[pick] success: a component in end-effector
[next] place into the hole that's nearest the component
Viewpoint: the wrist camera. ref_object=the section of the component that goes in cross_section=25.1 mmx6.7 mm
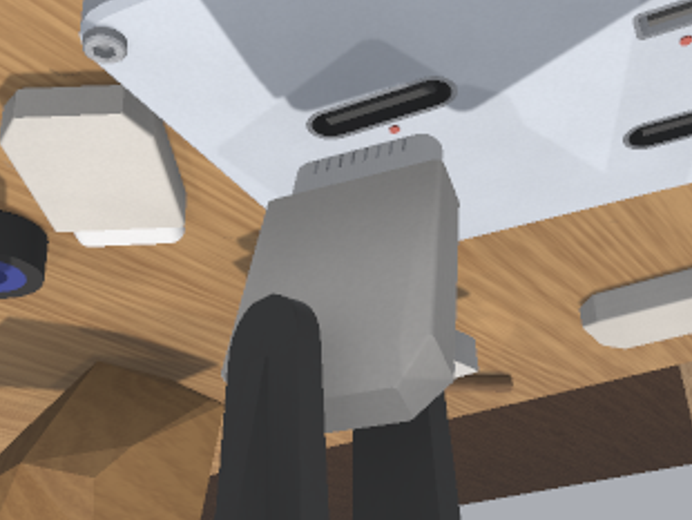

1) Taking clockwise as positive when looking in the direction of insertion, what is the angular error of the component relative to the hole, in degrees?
3°
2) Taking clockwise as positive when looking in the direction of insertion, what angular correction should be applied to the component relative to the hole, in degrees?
-3°
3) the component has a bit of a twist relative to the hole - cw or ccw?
cw
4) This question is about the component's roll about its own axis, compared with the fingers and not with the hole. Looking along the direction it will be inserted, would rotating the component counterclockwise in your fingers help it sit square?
Yes
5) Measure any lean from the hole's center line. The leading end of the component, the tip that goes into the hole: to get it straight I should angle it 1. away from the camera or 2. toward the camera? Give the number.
2
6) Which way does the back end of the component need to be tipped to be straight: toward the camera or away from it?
The back end needs to be tipped away from the camera.
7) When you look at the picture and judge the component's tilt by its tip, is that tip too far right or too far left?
The tip is too far right.
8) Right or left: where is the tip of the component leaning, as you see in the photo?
right
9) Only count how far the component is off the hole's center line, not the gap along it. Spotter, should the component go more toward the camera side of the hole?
No
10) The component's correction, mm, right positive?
3 mm
